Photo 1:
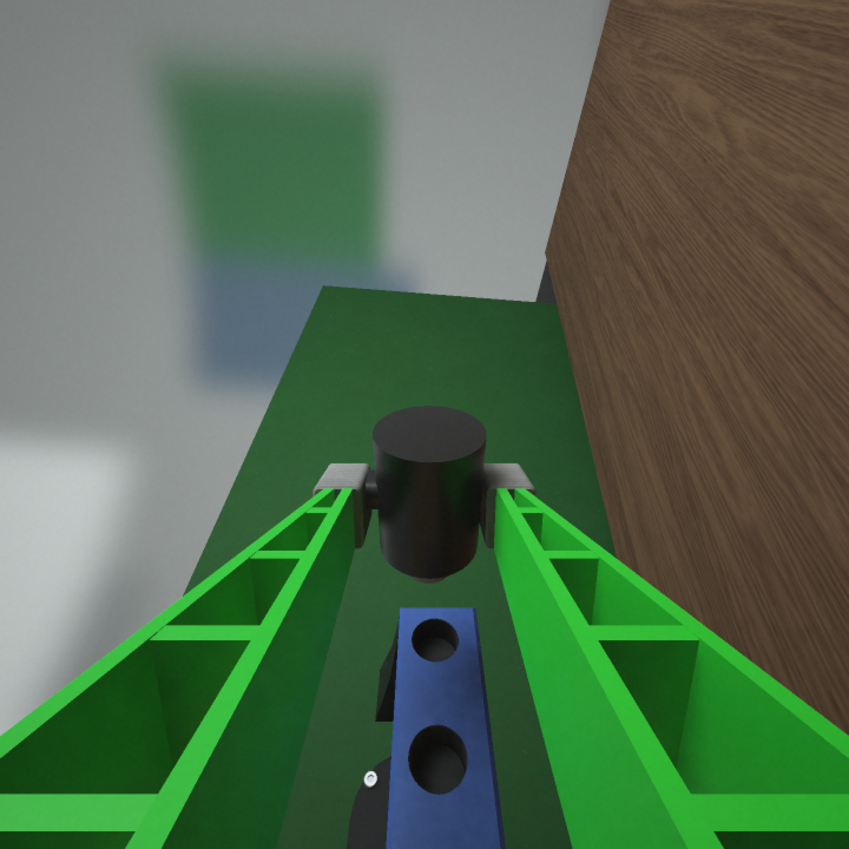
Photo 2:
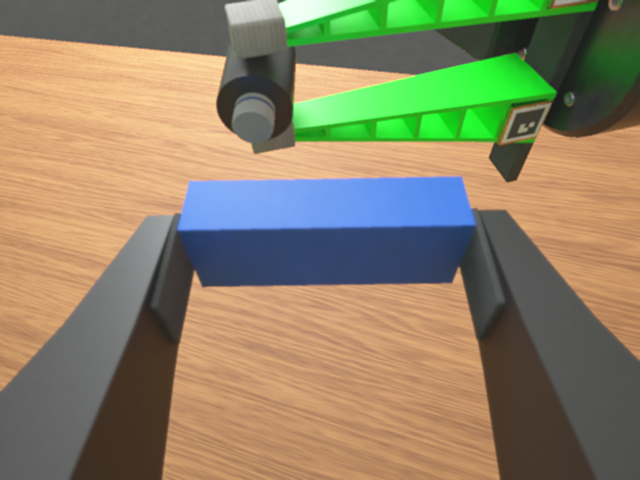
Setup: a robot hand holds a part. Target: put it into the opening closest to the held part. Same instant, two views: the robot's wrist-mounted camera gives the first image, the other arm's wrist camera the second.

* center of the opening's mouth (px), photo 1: (435, 639)
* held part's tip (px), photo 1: (428, 565)
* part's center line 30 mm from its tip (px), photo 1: (429, 465)
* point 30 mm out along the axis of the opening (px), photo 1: (436, 562)
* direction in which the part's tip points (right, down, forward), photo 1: [0.00, 0.88, 0.48]
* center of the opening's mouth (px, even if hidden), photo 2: (244, 206)
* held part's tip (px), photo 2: (252, 128)
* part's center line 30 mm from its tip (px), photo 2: (260, 70)
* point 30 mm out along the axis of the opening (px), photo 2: (254, 131)
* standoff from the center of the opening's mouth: 28.9 mm
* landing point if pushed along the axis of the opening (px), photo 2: (242, 201)
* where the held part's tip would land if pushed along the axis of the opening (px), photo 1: (428, 638)
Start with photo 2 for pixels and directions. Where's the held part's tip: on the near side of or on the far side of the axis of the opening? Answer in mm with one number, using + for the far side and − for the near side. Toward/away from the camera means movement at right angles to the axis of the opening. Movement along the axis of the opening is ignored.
-1.8
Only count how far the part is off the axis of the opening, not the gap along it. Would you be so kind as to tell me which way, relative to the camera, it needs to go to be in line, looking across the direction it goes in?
Away from the camera
